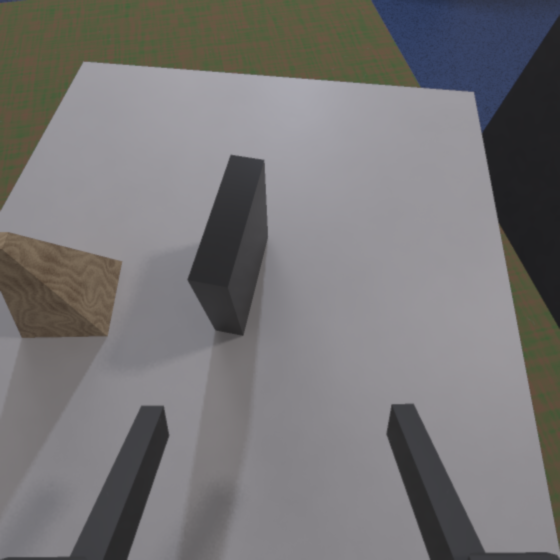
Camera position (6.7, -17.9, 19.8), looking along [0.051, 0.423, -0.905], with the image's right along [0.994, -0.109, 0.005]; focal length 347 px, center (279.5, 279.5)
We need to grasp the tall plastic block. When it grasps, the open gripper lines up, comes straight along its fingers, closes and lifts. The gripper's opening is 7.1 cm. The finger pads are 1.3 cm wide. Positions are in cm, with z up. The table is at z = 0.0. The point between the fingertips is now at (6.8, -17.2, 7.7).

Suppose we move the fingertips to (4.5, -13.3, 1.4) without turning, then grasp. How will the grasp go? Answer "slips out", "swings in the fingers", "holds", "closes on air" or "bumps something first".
closes on air

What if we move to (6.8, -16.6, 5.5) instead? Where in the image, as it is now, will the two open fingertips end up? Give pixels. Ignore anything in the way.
(184, 406) and (367, 405)

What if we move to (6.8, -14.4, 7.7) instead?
(169, 336) and (369, 335)

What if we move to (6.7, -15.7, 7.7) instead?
(164, 372) and (373, 371)

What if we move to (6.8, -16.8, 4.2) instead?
(192, 413) and (361, 412)
